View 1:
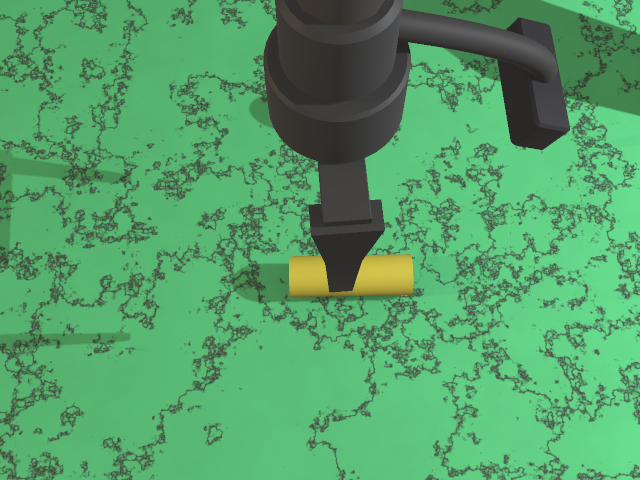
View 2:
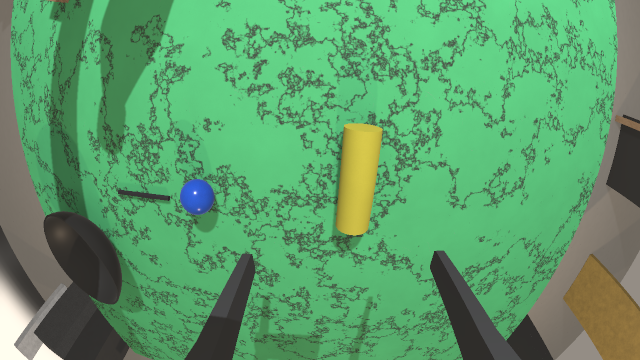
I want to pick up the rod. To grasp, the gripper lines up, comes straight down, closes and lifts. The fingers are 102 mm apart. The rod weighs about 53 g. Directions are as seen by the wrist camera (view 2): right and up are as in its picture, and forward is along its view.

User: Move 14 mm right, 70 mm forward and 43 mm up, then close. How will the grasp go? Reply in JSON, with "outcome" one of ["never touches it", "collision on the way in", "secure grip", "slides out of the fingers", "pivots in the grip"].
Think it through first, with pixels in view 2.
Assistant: Open fingertips: [291, 183] and [414, 182]
Their height above the table: 16 mm
Way in: clear.
The fingers overlap it by 14 mm from their tips.
Width at the pads: 29 mm
Once gripped, the pads press on it about 5° from head-on.
Weight: about 53 g
Center of mass: [357, 180], 2 mm horizontally from the middle of where it's gripped
The pads can hold that.
Answer: {"outcome": "secure grip"}
